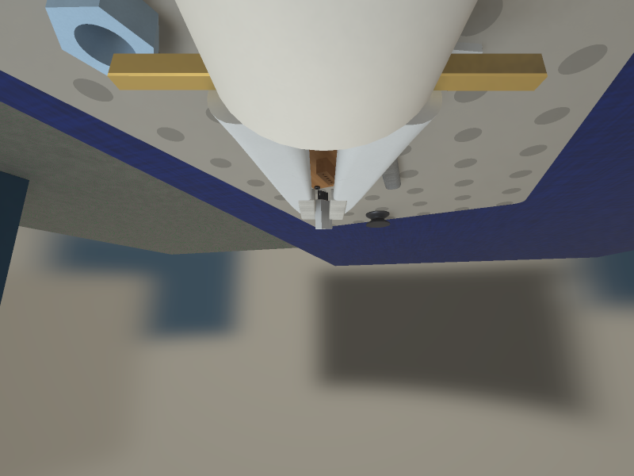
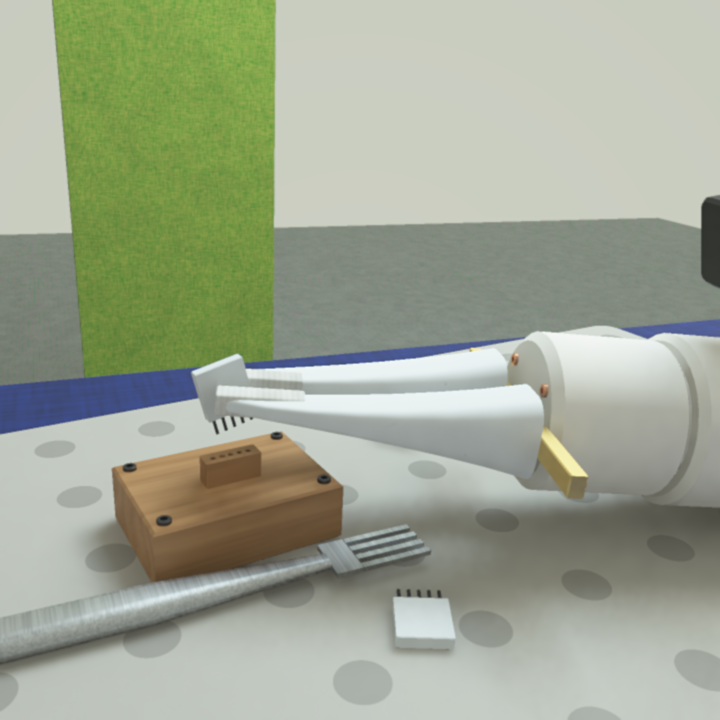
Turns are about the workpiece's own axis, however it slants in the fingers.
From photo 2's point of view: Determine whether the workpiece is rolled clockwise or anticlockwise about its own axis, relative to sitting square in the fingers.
anticlockwise
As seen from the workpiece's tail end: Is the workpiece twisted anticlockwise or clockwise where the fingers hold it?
anticlockwise
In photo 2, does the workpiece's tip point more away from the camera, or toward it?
away
